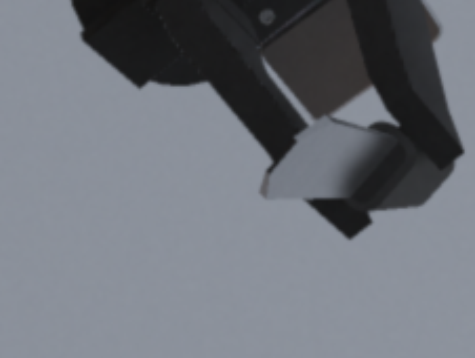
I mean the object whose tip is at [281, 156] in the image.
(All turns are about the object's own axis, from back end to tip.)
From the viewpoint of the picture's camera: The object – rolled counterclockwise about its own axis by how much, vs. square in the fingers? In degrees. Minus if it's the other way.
+11
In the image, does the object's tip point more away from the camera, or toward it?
Toward
